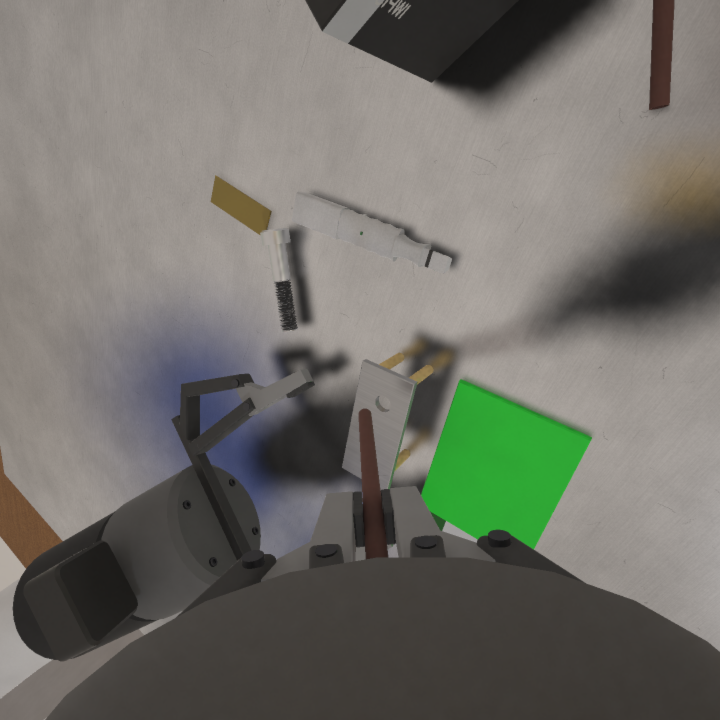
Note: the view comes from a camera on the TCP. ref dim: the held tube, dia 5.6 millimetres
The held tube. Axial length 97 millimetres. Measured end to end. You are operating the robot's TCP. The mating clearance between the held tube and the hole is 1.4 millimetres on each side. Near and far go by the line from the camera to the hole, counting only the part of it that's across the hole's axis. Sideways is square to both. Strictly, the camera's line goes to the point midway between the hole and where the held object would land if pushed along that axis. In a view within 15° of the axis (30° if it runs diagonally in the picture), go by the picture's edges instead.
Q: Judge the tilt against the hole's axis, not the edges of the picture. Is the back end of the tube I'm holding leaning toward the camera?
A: Yes.

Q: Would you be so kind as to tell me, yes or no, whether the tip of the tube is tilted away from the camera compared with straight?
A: Yes

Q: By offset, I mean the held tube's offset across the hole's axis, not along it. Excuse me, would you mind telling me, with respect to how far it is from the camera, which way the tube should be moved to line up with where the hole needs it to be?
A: Farther from the camera

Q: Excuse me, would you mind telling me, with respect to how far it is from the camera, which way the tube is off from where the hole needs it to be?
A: Too near the camera

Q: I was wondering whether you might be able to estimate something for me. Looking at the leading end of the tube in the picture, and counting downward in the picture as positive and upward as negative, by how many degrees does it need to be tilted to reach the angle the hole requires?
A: +20°

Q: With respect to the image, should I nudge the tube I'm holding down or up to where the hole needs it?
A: down

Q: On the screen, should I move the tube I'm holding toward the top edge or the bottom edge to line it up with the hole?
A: bottom

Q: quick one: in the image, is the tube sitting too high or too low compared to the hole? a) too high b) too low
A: a
